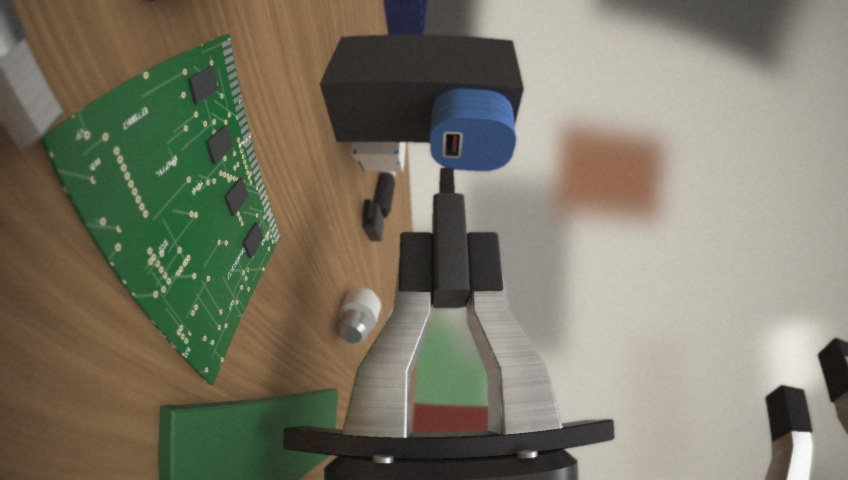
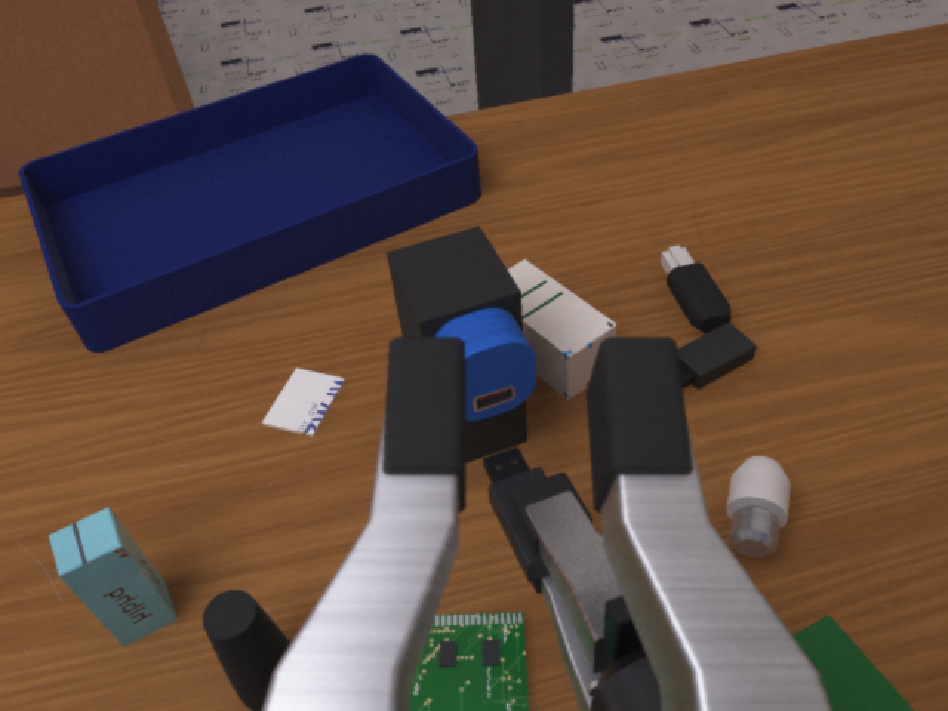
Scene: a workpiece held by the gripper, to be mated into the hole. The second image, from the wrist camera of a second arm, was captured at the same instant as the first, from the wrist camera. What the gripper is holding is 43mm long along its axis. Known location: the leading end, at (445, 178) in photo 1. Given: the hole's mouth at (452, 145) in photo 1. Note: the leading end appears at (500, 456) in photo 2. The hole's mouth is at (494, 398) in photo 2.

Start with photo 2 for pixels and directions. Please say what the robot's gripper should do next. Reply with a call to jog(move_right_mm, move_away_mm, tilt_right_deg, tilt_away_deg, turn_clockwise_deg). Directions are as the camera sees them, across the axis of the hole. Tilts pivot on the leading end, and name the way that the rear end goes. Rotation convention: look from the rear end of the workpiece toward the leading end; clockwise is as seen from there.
jog(6.8, -0.5, -1, 4, -1)
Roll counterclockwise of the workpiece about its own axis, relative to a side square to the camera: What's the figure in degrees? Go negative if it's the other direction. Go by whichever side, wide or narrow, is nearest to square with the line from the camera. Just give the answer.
-14.4
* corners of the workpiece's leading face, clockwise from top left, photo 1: (440, 167), (453, 167), (451, 188), (438, 188)
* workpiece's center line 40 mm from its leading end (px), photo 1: (450, 291)
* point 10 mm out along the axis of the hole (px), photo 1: (451, 164)
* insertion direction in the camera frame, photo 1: [0.07, -0.88, 0.46]
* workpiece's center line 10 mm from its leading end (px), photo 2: (512, 479)
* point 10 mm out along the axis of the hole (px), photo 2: (505, 420)
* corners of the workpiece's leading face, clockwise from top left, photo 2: (482, 458), (517, 446), (518, 455), (483, 467)
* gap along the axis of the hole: 21.6 mm
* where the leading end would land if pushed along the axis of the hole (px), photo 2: (476, 408)
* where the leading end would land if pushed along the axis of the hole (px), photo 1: (447, 133)
